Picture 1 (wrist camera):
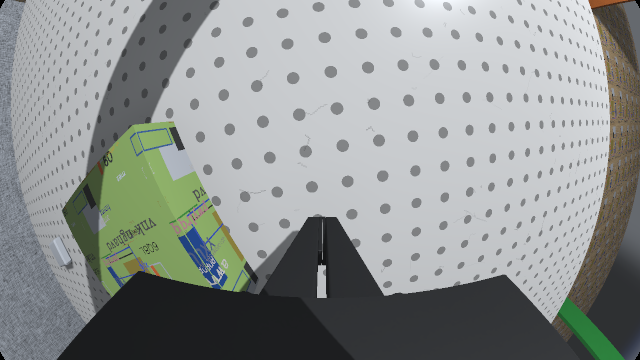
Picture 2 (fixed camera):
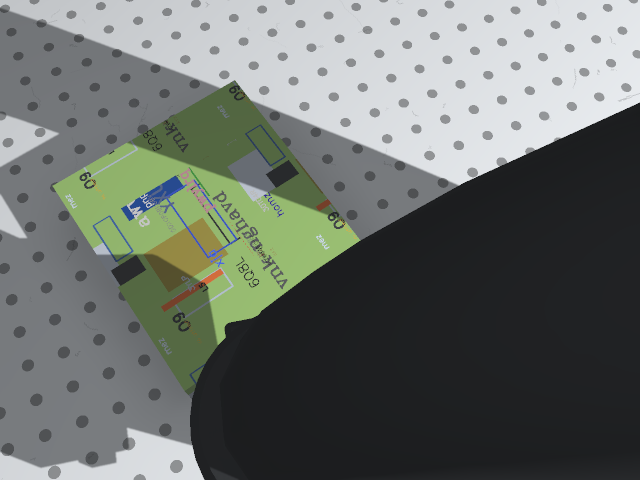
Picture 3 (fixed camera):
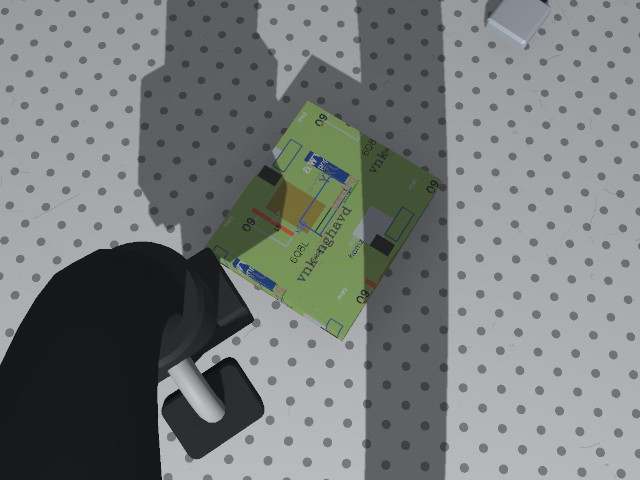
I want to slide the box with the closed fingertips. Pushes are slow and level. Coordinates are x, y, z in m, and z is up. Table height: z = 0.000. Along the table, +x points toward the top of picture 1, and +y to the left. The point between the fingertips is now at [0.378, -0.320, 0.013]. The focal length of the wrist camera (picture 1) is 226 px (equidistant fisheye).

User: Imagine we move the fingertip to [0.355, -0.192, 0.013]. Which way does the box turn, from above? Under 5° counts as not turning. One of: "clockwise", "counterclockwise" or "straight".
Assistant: straight
